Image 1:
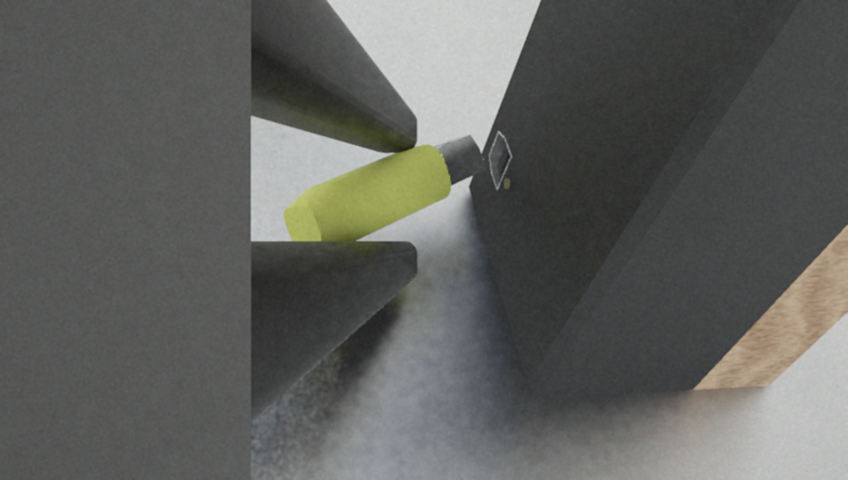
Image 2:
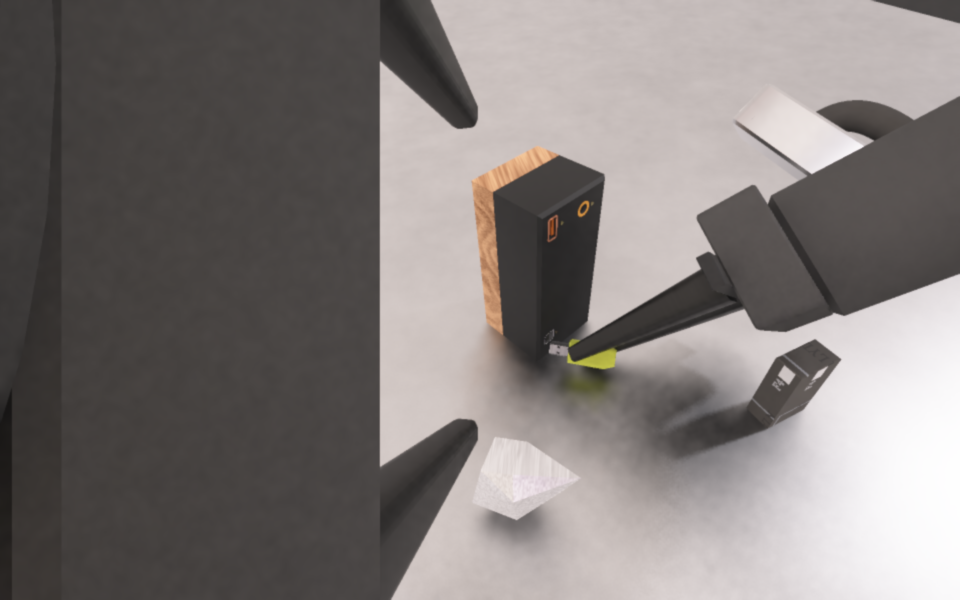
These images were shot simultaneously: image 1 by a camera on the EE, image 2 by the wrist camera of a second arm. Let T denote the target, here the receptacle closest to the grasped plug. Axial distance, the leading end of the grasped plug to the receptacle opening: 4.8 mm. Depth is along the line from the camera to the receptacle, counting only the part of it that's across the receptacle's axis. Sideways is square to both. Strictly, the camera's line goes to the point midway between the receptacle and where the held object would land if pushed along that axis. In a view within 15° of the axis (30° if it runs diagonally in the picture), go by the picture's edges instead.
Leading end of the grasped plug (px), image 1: (467, 154)
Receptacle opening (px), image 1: (499, 158)
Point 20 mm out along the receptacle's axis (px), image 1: (398, 154)
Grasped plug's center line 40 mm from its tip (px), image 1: (302, 226)
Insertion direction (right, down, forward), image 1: [0.96, 0.01, 0.29]
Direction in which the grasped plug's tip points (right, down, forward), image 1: [0.72, -0.37, 0.59]
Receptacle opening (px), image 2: (548, 337)
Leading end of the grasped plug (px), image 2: (550, 347)
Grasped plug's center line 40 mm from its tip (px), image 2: (615, 358)
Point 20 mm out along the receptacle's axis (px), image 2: (572, 355)
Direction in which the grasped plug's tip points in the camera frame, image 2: [-0.95, -0.14, 0.30]
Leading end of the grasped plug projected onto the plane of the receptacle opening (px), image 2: (544, 343)
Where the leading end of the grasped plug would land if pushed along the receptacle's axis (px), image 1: (490, 155)
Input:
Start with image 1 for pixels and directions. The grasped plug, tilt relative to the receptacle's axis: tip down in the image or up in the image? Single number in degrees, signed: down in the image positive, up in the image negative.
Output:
-19
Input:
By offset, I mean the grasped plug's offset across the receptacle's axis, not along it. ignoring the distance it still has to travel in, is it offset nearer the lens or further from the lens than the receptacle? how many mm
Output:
further from the lens, 5 mm
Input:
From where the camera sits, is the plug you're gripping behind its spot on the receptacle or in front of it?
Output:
Behind
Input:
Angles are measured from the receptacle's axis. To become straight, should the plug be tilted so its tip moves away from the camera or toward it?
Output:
It should be tilted so its tip moves toward the camera.
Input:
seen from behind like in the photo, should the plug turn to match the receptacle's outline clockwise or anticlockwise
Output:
anticlockwise
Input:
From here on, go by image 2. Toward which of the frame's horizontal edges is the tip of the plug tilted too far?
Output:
Toward the bottom edge
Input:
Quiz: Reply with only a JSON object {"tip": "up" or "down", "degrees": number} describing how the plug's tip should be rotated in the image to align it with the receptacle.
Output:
{"tip": "up", "degrees": 27}
